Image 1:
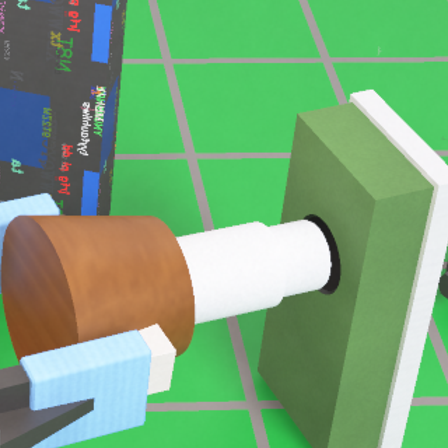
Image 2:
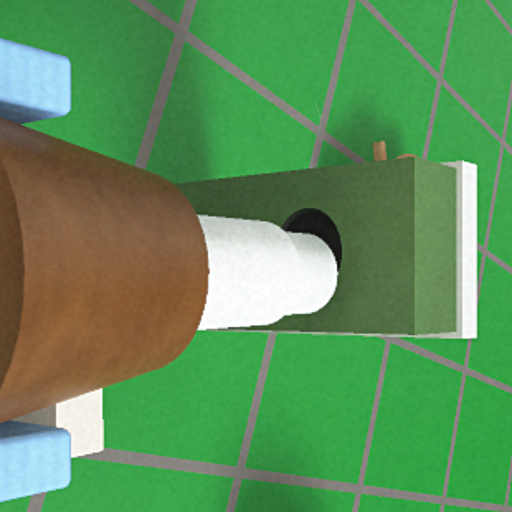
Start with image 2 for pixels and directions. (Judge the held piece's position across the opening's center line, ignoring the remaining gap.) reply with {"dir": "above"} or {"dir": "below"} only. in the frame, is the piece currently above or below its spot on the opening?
{"dir": "below"}

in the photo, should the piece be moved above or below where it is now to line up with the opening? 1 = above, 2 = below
1

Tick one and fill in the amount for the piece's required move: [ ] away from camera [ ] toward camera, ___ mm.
Away from camera, 5.3 mm

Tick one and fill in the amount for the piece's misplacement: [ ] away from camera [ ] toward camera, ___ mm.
Toward camera, 5.3 mm

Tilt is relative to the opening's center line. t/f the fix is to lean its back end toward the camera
false

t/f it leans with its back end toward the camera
true

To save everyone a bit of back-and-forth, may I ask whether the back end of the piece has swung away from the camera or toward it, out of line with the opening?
Toward
